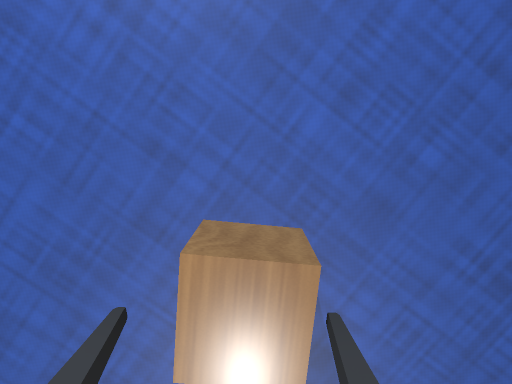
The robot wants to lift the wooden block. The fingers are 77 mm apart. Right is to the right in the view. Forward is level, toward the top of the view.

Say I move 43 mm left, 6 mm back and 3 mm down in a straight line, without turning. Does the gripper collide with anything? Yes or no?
Yes
